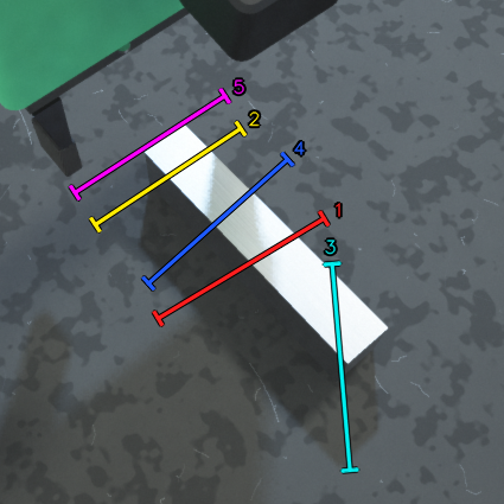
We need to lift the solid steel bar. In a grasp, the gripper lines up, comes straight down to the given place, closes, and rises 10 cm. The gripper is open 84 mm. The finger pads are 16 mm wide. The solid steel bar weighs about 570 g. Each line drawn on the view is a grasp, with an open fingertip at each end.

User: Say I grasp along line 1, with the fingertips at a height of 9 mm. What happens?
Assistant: It's held firmly, and lifts cleanly.
